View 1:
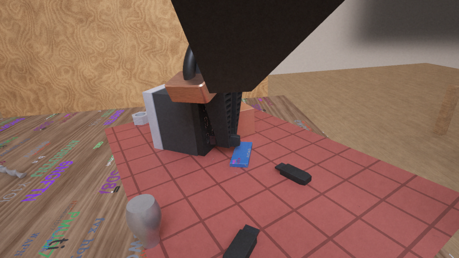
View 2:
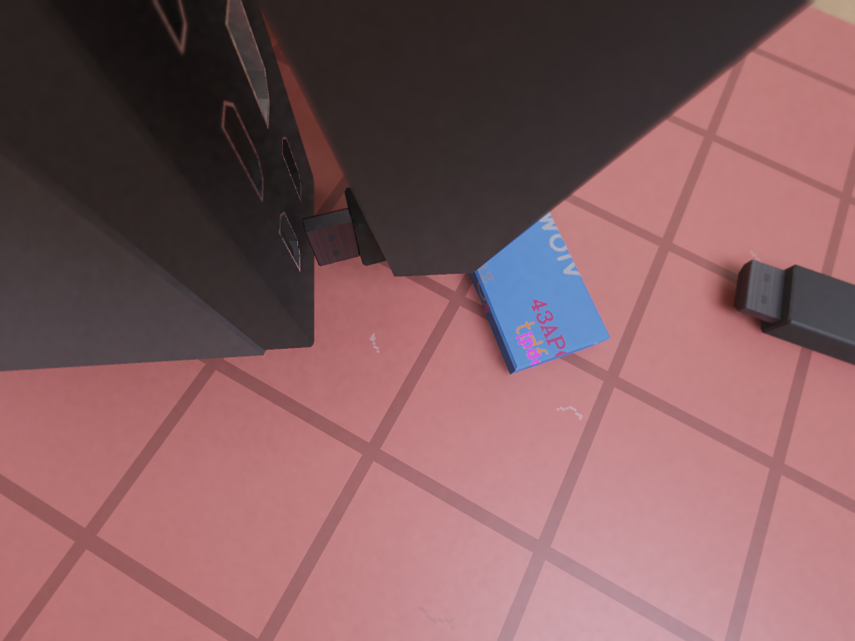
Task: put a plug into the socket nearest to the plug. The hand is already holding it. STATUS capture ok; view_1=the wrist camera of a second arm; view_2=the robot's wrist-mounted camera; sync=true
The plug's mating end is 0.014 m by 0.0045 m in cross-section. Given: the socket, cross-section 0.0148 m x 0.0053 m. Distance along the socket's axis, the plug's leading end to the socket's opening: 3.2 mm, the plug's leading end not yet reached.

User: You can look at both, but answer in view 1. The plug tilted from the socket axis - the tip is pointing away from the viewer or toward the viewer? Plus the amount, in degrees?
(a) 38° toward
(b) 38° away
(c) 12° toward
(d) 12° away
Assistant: c

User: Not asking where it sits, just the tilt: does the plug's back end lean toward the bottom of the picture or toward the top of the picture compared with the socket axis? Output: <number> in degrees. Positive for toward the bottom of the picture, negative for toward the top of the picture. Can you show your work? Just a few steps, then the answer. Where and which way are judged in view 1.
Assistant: Tip at (210, 139)
30 mm back along its center line: (230, 140)
If it were straight, that would be at (228, 142)
The difference has a component of 2.4 px toward the top of the picture
At about 0.7 px/mm, that's 2.4 / 0.7 = 3.4 mm
Its back end leans asin(3.4 / 30) = 7° that way, so its tip points toward the bottom of the picture
=> -7

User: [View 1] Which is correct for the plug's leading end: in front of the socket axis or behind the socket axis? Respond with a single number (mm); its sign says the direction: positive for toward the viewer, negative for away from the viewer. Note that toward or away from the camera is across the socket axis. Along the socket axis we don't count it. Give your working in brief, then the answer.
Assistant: View 1: tip at (210, 139), socket at (207, 137)
View 2: tip at (309, 241), socket at (290, 240)
Let g be the gap along the axis, d the offset away from view 1's camera, and s the offset downward in view 1
s ≈ 1.5 mm
In view 1 it looks 3.7 mm out along the axis: 0.87 g + 0.49 d = 3.7
In view 2 it looks 0.4 mm across the axis (down is positive): -0.51 d + 0.86 s = 0.4
Solving: g = 3.3 mm, d = 1.7 mm
=> -1.7

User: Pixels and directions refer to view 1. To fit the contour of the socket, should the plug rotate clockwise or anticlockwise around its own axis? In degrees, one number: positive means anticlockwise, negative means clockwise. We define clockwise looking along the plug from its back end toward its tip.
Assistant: 1

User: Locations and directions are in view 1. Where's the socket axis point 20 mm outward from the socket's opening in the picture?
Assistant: (220, 139)

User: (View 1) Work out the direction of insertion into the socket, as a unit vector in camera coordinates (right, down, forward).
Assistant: [-0.90, -0.13, 0.41]

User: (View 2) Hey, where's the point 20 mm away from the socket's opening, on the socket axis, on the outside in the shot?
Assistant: (394, 235)

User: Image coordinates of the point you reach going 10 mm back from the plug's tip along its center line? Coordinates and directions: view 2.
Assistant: (359, 229)

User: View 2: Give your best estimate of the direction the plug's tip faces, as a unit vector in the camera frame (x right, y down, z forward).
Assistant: [-0.95, 0.27, -0.15]

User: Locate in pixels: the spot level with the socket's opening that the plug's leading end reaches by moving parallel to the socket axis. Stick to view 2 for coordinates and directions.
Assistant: (293, 242)

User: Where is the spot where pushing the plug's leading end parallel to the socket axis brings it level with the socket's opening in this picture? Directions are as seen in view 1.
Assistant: (208, 139)

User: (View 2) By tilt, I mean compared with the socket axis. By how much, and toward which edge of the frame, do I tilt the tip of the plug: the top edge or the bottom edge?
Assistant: 12° toward the top edge

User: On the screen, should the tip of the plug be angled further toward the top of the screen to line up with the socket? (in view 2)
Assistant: Yes
